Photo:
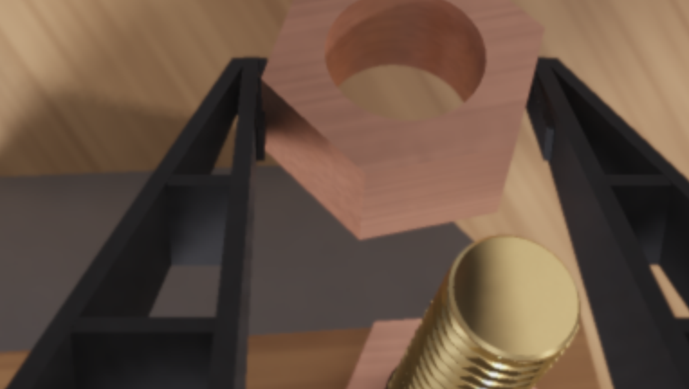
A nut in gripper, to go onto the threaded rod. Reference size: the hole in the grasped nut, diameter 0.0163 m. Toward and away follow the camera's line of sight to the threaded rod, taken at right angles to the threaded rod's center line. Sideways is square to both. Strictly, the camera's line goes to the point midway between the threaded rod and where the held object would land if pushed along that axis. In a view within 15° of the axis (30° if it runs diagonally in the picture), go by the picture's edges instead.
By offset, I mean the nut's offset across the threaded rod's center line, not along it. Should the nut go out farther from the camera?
No

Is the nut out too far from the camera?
Yes

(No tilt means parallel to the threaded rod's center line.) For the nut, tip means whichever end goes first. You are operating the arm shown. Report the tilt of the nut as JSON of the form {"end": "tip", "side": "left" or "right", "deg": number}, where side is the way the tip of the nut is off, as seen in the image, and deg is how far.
{"end": "tip", "side": "right", "deg": 7}

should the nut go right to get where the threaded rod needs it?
yes
